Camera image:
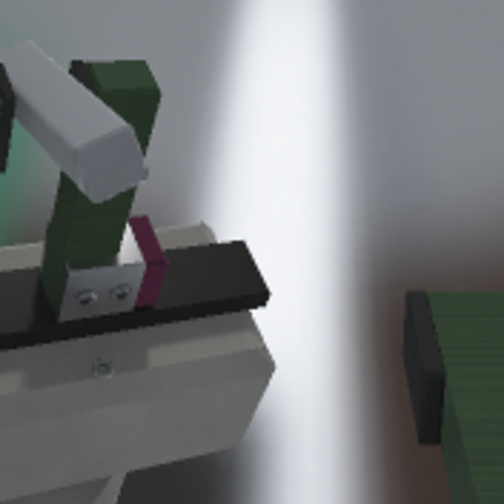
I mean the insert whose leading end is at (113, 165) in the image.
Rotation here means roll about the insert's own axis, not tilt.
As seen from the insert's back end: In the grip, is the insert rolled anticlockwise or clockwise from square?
Clockwise
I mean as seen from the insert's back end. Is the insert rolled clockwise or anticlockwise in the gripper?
Clockwise
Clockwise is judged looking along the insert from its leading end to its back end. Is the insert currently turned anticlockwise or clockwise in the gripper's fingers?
Anticlockwise
